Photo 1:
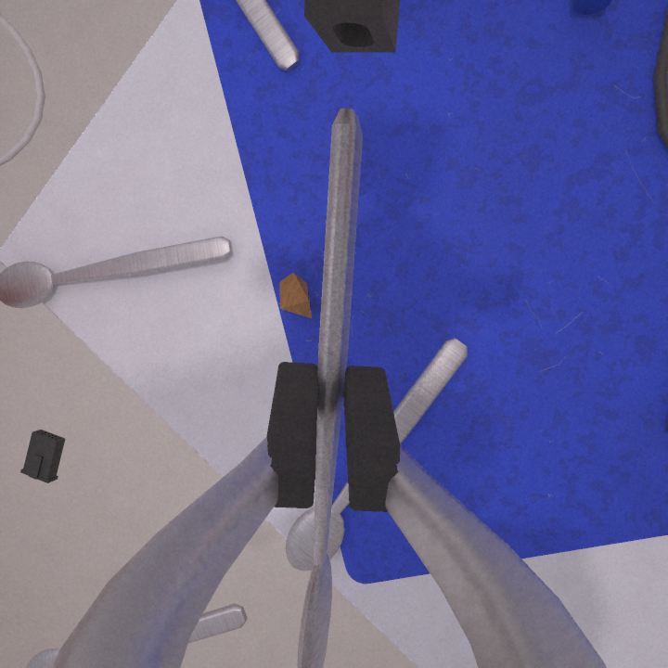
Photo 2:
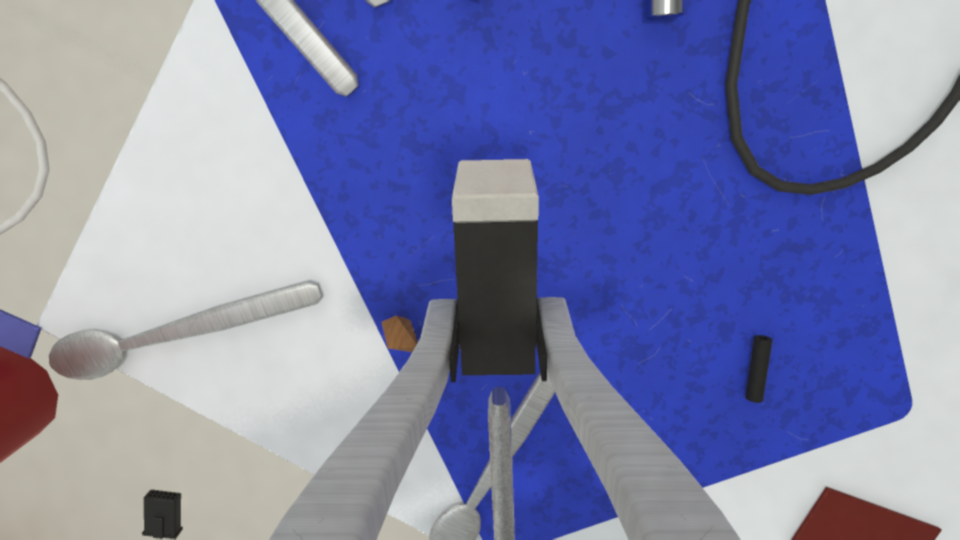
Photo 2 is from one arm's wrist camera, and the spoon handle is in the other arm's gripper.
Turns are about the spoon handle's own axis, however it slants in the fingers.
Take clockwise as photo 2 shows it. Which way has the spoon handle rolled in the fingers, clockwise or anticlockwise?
clockwise
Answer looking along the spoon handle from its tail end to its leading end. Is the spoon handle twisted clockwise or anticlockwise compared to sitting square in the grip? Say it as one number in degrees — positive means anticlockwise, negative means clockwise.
14.8
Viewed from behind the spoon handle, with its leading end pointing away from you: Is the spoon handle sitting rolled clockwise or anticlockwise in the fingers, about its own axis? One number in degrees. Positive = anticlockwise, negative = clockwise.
14.8
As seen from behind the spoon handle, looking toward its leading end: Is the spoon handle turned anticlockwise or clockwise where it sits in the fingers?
anticlockwise
